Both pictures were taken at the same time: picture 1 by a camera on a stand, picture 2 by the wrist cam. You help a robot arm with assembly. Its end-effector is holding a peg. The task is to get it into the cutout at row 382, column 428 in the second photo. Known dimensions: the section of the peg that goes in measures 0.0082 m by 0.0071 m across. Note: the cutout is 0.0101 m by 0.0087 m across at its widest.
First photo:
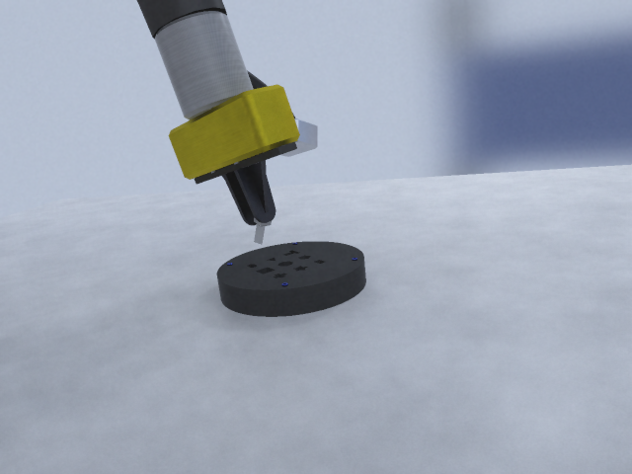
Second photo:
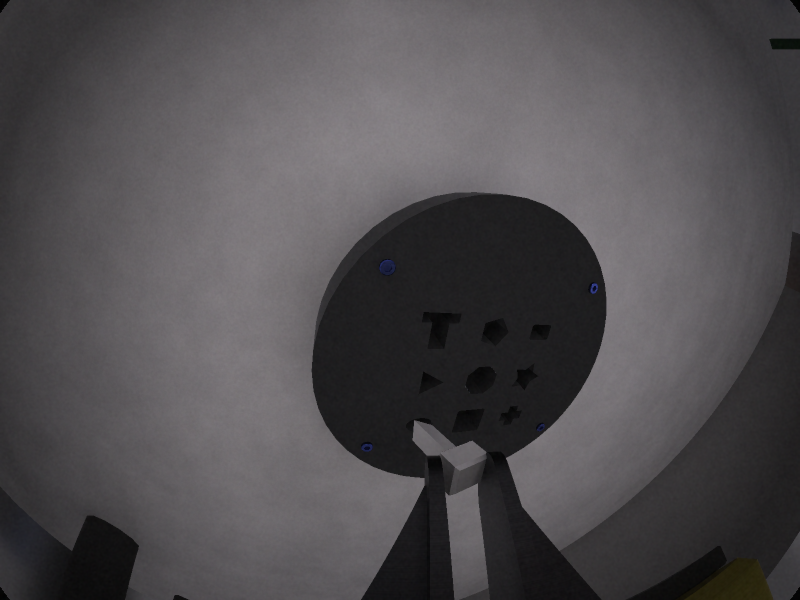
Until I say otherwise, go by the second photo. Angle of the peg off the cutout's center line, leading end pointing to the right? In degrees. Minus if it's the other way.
-18
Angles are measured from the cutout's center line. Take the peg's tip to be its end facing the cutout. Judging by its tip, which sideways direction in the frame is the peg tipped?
Left
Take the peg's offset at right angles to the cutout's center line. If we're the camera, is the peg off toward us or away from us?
away from us
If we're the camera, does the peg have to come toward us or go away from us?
toward us
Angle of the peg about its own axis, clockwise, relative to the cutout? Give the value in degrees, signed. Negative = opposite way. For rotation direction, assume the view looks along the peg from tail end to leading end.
-2
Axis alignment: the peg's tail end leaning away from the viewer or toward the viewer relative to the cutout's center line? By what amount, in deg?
Toward, 1°
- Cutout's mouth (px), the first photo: (271, 259)
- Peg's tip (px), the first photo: (259, 242)
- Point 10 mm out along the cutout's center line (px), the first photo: (270, 248)
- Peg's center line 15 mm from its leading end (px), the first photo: (261, 227)
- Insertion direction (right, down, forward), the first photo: [0.10, 0.96, 0.25]
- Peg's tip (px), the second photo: (419, 428)
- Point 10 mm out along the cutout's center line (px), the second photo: (437, 399)
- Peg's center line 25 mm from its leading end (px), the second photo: (467, 474)
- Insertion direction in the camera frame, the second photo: [-0.20, -0.35, 0.92]
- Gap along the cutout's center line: 16.5 mm
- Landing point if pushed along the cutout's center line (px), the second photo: (408, 397)
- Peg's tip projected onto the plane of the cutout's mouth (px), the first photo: (261, 260)
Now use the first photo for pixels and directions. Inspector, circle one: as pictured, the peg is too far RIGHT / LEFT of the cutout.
Left
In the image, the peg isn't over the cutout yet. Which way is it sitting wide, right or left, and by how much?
Left, 9.1 mm
